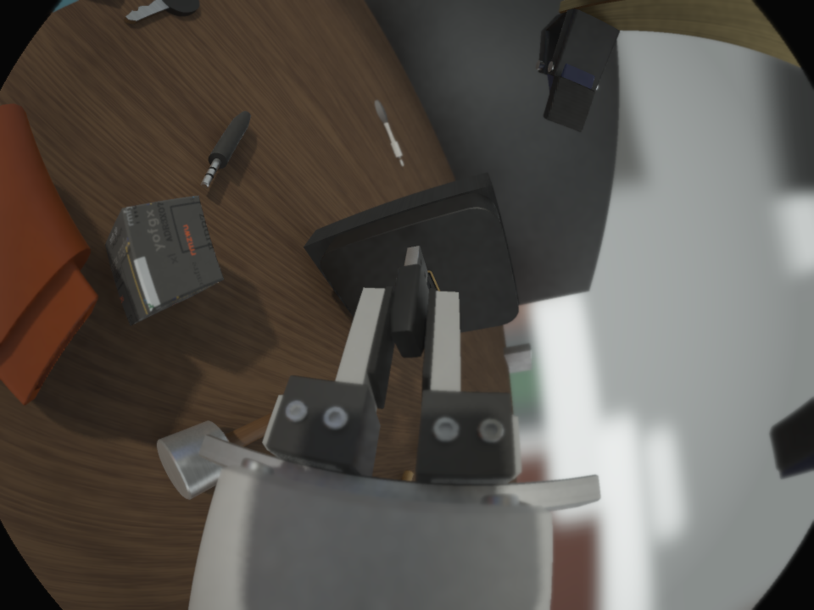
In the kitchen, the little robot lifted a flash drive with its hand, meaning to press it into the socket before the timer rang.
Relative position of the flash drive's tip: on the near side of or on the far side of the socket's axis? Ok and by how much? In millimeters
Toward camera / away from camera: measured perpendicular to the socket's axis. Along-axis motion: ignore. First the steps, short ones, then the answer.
Tip at (417, 260), socket at (429, 284)
Gap along the axis ≈ 11.7 mm
Pushed straight in, it lands at (421, 242)
Its miss has a component of 40.0 px to the near side
Scale that way ≈ 1.97 px/mm
Offset = 40.0 / 1.97 = 20.3 mm
Answer: 20.3 mm to the near side
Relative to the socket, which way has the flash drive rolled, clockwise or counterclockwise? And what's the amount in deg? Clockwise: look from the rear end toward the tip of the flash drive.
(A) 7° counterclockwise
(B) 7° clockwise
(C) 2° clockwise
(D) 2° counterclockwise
B
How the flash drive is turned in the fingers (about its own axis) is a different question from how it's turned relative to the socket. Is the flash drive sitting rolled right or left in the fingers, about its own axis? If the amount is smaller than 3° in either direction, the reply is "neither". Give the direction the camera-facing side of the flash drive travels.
left
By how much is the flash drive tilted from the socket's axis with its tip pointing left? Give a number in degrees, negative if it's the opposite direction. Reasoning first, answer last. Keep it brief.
Tip at (417, 260)
30 mm back along its center line: (409, 325)
If it were straight, that would be at (406, 324)
The difference has a component of 3.2 px right
At about 3.64 px/mm, that's 3.2 / 3.64 = 0.9 mm
Its rear end leans asin(0.9 / 30) = 2° that way, so its tip points left
Answer: 2
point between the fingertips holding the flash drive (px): (411, 311)
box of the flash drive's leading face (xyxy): [407, 245, 428, 274]
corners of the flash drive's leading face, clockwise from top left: (407, 247), (419, 245), (428, 272), (416, 274)
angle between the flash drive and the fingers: 0°
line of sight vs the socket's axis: 41°
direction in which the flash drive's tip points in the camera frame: [0.11, -0.71, 0.70]
